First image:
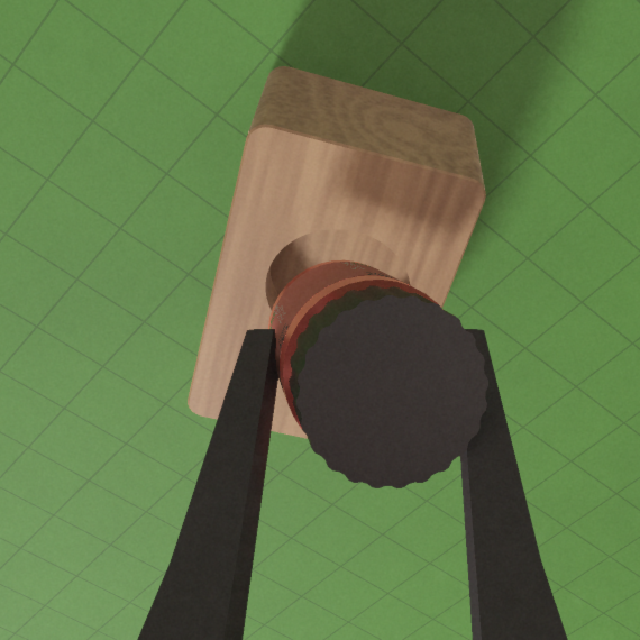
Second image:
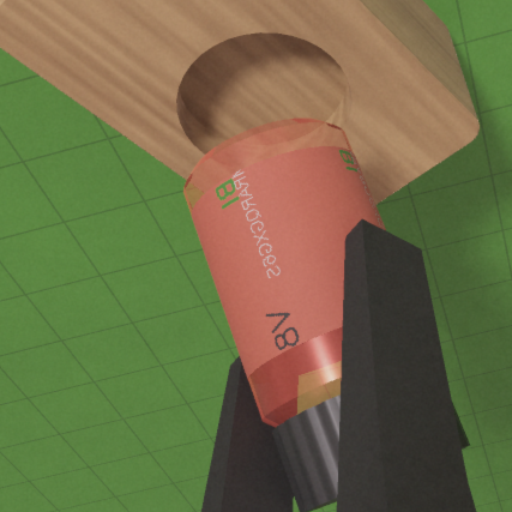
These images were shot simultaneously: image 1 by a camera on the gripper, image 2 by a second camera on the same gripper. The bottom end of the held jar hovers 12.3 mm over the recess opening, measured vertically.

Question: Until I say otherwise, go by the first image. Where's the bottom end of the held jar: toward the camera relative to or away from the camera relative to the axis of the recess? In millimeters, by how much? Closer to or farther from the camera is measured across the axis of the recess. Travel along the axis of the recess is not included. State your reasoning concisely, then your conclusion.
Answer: The first image: leading end at [339, 330], recess at [338, 291]
The second image: leading end at [262, 156], recess at [265, 106]
Let g be the gap along the axis, d the offset away from the first image's camera, and s the offset to the right in the first image
s ≈ 0.9 mm
In the first image it looks 7.4 mm out along the axis: 0.57 g + 0.82 d = 7.4
In the second image it looks 7.9 mm out along the axis: 0.61 g - 0.51 d + 0.61 s = 7.9
Solving: g = 12.4 mm, d = 0.4 mm
Final answer: away, 0.4 mm
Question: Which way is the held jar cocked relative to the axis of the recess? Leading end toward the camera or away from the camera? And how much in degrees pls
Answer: away, 29°
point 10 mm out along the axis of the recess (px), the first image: [335, 321]
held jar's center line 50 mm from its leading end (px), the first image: [389, 387]
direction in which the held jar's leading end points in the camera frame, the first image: [-0.20, -0.06, 0.98]
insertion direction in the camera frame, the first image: [0.00, -0.52, 0.85]
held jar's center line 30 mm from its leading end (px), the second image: [328, 329]
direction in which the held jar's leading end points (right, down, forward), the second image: [-0.36, -0.88, 0.31]
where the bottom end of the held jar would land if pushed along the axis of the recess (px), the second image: [259, 108]
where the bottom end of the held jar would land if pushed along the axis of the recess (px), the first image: [342, 293]
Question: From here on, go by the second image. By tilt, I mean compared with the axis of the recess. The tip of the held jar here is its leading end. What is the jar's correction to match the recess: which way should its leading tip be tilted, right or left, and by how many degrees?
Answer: Right, 16 degrees
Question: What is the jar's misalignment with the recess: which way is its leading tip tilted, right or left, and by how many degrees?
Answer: Left, 16 degrees
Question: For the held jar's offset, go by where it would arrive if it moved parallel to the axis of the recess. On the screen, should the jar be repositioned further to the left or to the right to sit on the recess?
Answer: It should be repositioned further to the right.
